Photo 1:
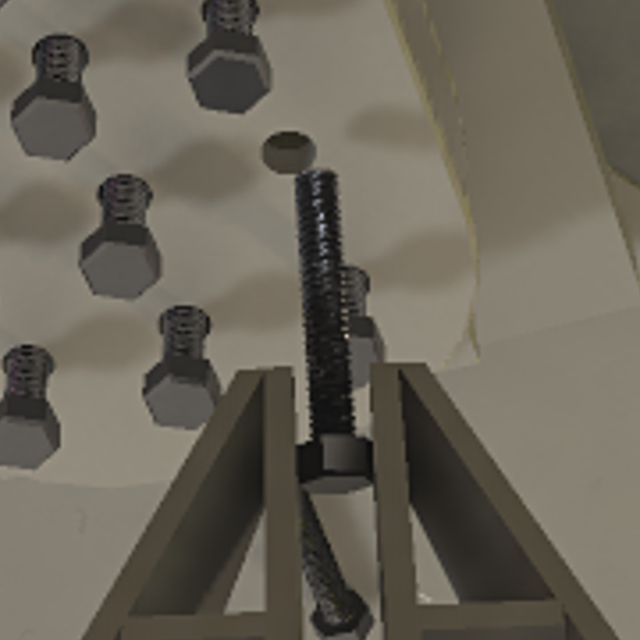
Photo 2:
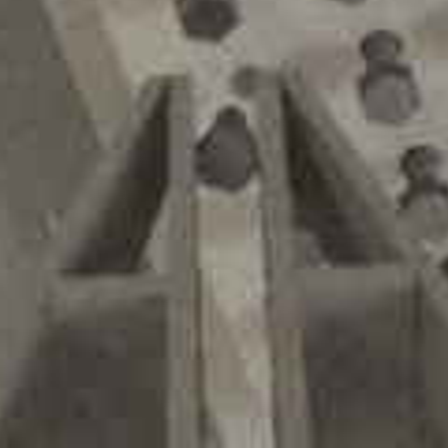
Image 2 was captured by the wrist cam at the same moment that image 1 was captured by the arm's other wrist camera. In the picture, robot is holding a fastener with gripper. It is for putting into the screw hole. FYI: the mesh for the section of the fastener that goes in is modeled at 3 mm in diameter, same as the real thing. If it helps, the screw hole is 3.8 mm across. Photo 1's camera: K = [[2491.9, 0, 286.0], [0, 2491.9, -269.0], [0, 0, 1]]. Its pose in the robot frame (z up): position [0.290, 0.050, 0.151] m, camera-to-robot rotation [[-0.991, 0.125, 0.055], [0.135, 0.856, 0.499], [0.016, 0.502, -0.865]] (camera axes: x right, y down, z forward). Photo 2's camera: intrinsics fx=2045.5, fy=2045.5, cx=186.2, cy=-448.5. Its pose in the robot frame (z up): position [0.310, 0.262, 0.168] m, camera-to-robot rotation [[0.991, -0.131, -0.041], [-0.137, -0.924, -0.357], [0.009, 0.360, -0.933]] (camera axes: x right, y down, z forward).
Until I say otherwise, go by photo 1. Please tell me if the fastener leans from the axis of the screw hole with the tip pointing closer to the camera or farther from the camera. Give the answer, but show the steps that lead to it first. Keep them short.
Tip at x=316, y=175
10 mm back along its center line: x=326, y=326
If it were straight, that would be at x=320, y=282
The difference has a component of 58.3 px farther from the camera
At about 12.01 px/mm, that's 58.3 / 12.01 = 4.9 mm
Its rear end leans asin(4.9 / 10) = 29° that way, so its tip points closer to the camera
Answer: closer
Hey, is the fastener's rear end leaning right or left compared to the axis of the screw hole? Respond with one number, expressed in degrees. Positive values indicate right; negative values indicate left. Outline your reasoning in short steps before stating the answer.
Tip at x=316, y=175
10 mm back along its center line: x=326, y=326
If it were straight, that would be at x=320, y=282
The difference has a component of 4.9 px right
At about 16.03 px/mm, that's 4.9 / 16.03 = 0.3 mm
Its rear end leans asin(0.3 / 10) = 2° that way, so its tip points left
Answer: +2
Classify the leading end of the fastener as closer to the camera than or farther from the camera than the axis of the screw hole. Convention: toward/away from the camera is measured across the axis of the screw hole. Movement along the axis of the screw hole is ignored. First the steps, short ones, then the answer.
Photo 1: tip at x=316, y=175, screw hole at x=288, y=153
Photo 2: tip at x=231, y=122, screw hole at x=250, y=84
Let g be the gap along the axis, d the offset away from photo 1's camera, and s the offset to the right in photo 1
s ≈ 1.8 mm
In photo 1 it looks 1.5 mm out along the axis: 0.64 g + 0.77 d - 0.01 s = 1.5
In photo 2 it looks 3.0 mm out along the axis: 0.58 g - 0.81 d - 0.03 s = 3.0
Solving: g = 3.7 mm, d = -1.1 mm
Answer: closer
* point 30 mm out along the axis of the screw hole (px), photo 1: x=297, y=498
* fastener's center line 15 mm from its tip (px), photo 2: x=228, y=149
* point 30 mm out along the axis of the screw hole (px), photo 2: x=265, y=337
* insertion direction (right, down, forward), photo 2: [-0.01, -0.36, 0.93]
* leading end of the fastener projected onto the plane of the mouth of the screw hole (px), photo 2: x=229, y=95
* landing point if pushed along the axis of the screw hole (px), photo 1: x=314, y=139
